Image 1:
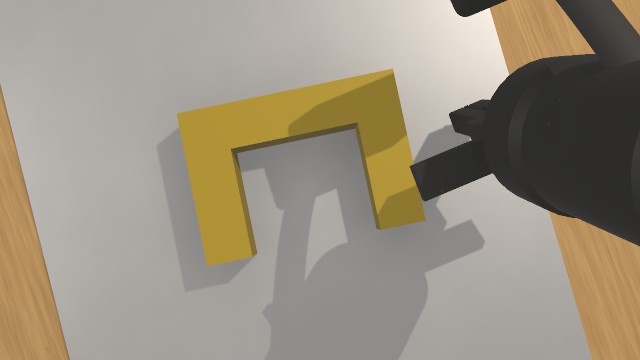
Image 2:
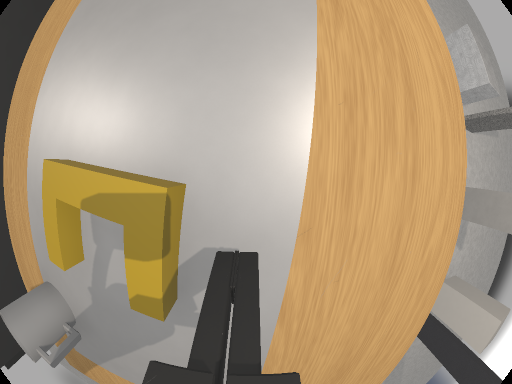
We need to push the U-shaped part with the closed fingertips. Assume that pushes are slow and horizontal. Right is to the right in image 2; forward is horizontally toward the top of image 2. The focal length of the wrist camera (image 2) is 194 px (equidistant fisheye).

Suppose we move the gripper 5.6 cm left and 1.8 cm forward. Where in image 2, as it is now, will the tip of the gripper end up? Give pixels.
(148, 227)

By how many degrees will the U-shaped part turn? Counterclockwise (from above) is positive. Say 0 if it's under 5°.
0
